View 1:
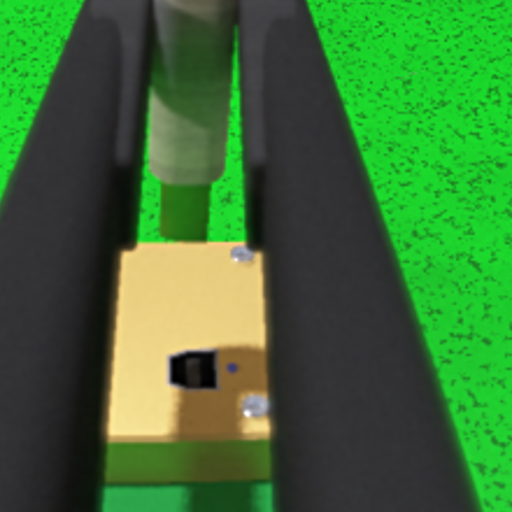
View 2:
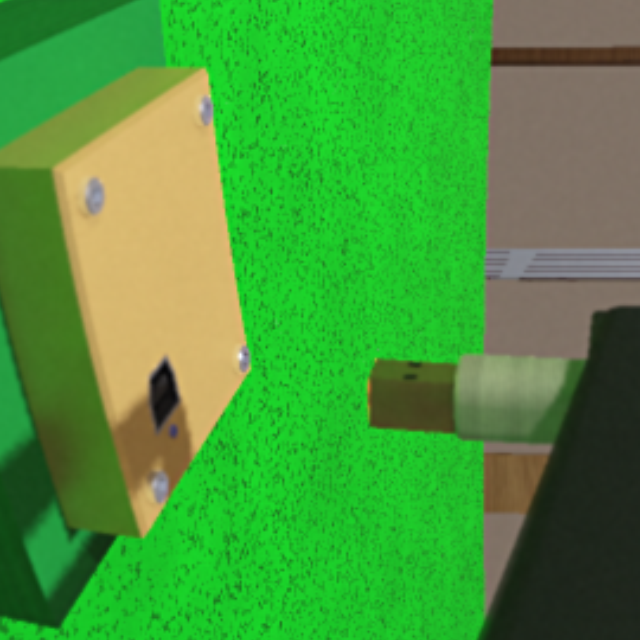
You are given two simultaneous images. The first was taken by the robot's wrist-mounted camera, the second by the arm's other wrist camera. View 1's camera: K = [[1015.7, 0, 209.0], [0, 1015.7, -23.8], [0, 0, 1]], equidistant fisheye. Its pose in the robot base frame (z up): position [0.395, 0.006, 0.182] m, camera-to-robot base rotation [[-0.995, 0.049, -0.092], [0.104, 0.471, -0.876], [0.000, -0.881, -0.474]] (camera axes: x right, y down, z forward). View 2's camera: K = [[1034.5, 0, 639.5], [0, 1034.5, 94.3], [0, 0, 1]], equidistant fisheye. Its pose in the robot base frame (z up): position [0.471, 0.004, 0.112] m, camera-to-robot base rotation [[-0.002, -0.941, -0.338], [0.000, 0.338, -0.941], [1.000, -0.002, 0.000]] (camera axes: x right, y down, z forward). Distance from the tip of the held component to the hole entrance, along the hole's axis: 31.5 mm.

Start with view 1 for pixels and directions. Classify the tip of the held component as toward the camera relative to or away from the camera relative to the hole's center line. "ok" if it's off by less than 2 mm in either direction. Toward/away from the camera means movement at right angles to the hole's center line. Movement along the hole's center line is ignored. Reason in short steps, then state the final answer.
View 1: tip at (183, 226), hole at (193, 369)
View 2: tip at (373, 390), hole at (162, 392)
Let g be the gap along the axis, d the offset away from view 1's camera, and s the offset to the right in view 1
s ≈ -1.1 mm
In view 1 it looks 22.1 mm out along the axis: 0.64 g + 0.77 d = 22.1
In view 2 it looks 29.0 mm out along the axis: 0.9 g + 0.37 d + 0.24 s = 29.0
Solving: g = 31.5 mm, d = 2.5 mm
Final answer: Away

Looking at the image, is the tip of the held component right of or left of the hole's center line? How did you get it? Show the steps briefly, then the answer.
Tip at (183, 226), hole at (193, 369)
Gap along the axis ≈ 31.5 mm
Pushed straight in, it lands at (186, 358)
Its miss has a component of 6.3 px left
Scale that way ≈ 5.8 px/mm
Offset = 6.3 / 5.8 = 1.1 mm
Final answer: Left

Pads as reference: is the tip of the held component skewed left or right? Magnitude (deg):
Left, 3°

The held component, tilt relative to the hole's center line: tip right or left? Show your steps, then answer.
Tip at (183, 226)
30 mm back along its center line: (192, 60)
If it were straight, that would be at (180, 64)
The difference has a component of 12.5 px right
At about 7.28 px/mm, that's 12.5 / 7.28 = 1.7 mm
Its rear end leans asin(1.7 / 30) = 3° that way, so its tip points left
Final answer: Left

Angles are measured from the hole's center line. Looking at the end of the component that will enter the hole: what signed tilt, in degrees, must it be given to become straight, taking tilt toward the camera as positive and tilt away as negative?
-2°

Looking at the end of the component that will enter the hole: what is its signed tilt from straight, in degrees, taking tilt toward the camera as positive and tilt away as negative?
2°

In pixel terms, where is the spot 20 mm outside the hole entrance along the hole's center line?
(191, 290)

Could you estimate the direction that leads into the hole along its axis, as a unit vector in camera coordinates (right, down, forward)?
[0.00, 0.88, 0.47]

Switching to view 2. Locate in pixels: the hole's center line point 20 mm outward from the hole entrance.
(290, 402)

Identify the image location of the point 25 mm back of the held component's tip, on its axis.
(553, 401)

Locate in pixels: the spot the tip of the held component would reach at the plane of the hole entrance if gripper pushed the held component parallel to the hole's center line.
(168, 376)
